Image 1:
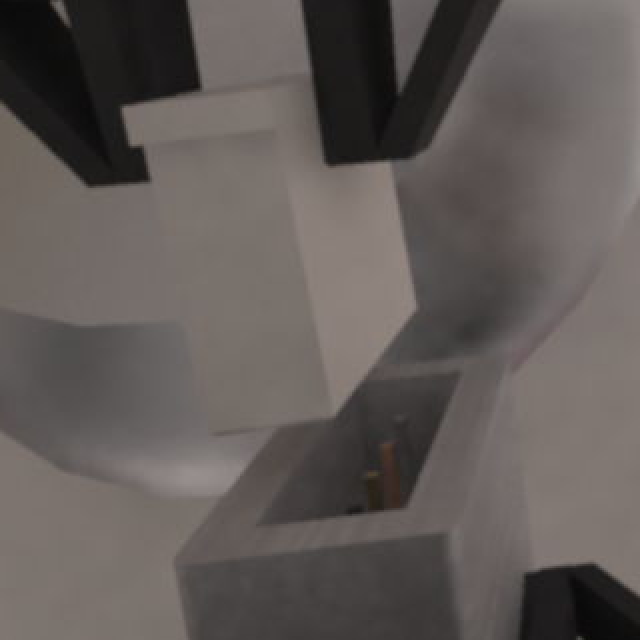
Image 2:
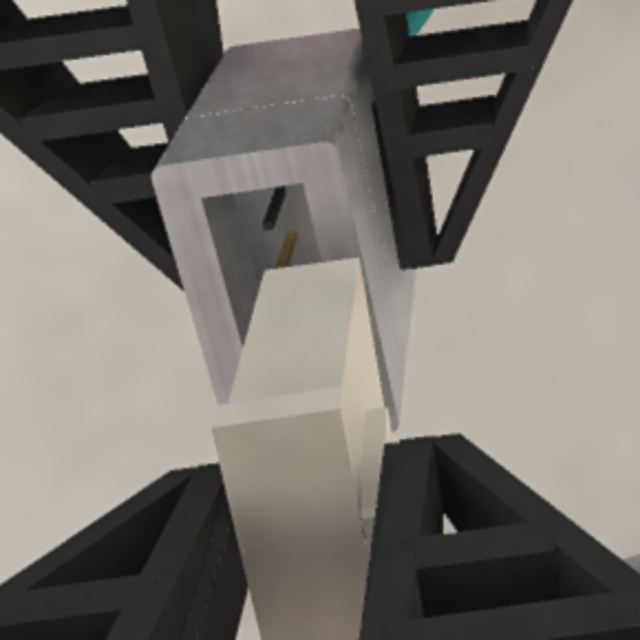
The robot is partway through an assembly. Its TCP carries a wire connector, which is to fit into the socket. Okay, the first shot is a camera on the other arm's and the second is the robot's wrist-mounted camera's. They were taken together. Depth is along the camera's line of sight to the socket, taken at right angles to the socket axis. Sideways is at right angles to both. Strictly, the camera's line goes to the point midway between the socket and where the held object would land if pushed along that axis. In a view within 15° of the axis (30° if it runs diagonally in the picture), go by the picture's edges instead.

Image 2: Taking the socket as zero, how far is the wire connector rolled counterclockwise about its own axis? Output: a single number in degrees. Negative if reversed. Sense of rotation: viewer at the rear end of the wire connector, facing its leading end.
-3
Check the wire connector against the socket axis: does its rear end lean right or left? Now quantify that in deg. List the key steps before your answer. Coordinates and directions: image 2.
Leading end at [333, 375]
10 mm back along its center line: [320, 467]
If it were straight, that would be at [314, 470]
The difference has a component of 5.3 px right
At about 15.14 px/mm, that's 5.3 / 15.14 = 0.4 mm
Its rear end leans asin(0.4 / 10) = 2° that way, so its leading end points left
=> Right, 2°
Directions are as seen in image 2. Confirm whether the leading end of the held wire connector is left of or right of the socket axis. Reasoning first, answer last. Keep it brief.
Leading end at [333, 375], socket at [282, 307]
Gap along the axis ≈ 3.3 mm
Pushed straight in, it lands at [339, 348]
Its miss has a component of 65.1 px right
Scale that way ≈ 13.2 px/mm
Offset = 65.1 / 13.2 = 4.9 mm
=> Right
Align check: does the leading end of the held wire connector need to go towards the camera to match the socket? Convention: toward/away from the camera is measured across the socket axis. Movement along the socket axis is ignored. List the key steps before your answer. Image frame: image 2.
Image 2: leading end at [333, 375], socket at [282, 307]
Image 1: leading end at [329, 365], socket at [376, 435]
Let g be the gap along the axis, d the offset away from image 2's camera, and s the offset to the right in image 2
s ≈ 4.9 mm
In image 2 it looks 3.9 mm out along the axis: 0.58 g + 0.82 d - 0.04 s = 3.9
In image 1 it looks 4.9 mm out along the axis: 0.93 g + 0.28 d + 0.22 s = 4.9
Solving: g = 3.3 mm, d = 2.7 mm
=> Yes
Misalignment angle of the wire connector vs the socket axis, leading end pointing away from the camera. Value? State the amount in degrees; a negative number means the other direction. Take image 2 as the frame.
2
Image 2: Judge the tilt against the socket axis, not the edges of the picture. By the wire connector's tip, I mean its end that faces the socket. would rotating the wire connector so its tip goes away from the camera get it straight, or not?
no
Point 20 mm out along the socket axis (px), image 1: [328, 105]
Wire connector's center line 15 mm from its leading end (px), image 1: [282, 134]
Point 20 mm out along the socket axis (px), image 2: [224, 501]
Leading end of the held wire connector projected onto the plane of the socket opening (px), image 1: [337, 414]
